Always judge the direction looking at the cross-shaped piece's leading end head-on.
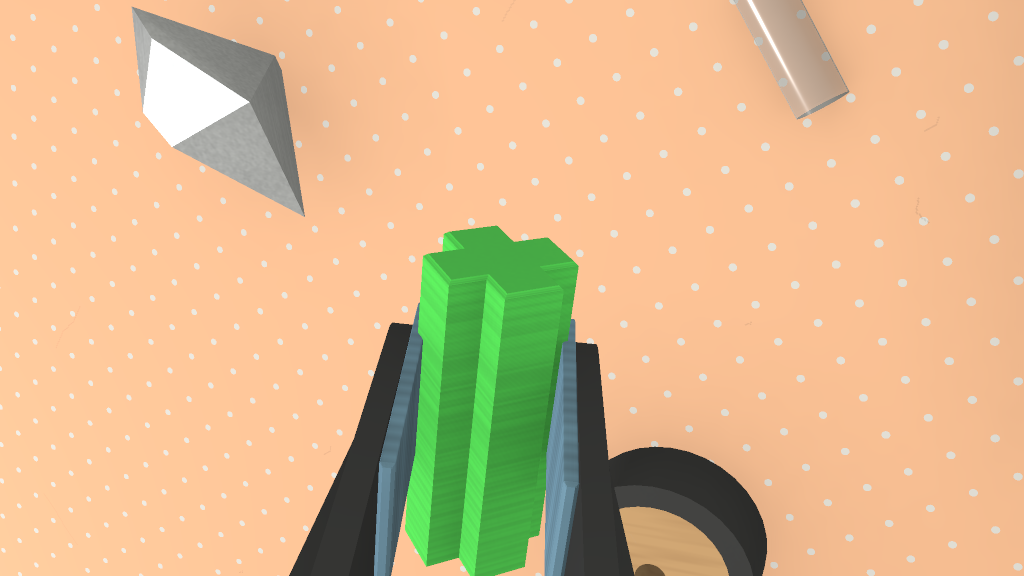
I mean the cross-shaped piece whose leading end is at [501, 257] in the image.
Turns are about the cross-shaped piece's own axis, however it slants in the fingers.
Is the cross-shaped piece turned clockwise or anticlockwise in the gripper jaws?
anticlockwise
